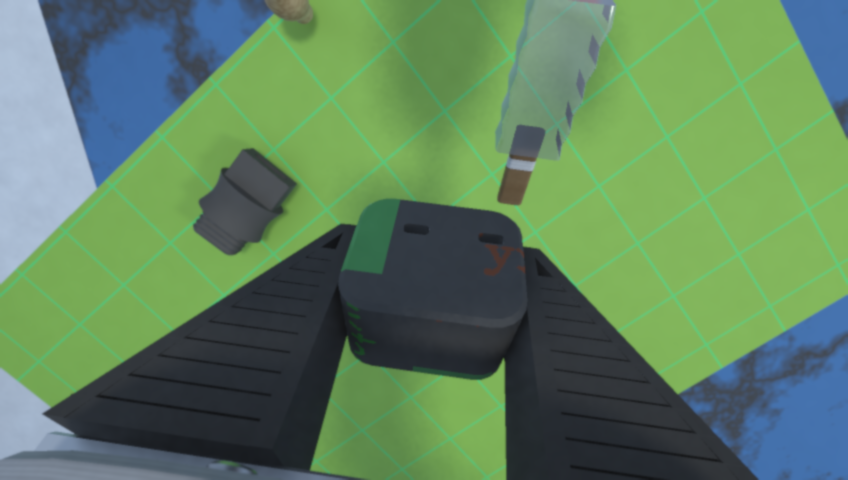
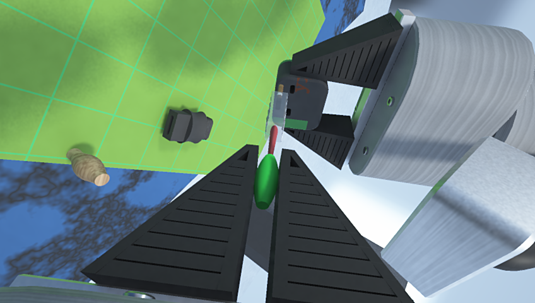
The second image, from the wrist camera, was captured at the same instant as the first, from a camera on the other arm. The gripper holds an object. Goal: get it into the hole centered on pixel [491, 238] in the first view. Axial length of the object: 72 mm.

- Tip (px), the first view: (508, 200)
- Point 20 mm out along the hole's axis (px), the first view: (514, 155)
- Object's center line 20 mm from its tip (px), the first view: (537, 108)
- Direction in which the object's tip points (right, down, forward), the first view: [-0.08, 0.70, 0.71]
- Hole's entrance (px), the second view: (292, 89)
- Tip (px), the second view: (280, 88)
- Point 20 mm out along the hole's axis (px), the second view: (291, 110)
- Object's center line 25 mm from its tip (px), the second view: (276, 116)
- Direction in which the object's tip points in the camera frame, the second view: [0.12, -0.68, 0.72]
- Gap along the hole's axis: 5.1 mm
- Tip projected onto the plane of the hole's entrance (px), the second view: (281, 83)
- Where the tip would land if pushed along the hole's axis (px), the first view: (503, 218)
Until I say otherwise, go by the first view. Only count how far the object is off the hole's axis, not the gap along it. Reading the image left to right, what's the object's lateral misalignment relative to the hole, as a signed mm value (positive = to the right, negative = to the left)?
+1.3 mm
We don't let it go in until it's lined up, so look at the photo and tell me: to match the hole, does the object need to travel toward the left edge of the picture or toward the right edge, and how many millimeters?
Toward the left edge, 1.3 mm
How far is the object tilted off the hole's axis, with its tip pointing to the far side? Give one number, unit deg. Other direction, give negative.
-1
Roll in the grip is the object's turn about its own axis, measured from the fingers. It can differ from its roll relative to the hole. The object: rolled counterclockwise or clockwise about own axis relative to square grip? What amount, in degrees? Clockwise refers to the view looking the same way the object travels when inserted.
0 degrees
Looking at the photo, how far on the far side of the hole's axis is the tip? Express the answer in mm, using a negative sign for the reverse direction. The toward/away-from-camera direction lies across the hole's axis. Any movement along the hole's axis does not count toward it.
6.7
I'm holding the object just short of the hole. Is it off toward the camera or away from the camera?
It's off away from the camera.
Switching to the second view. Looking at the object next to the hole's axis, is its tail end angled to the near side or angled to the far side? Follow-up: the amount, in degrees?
1 degree to the near side
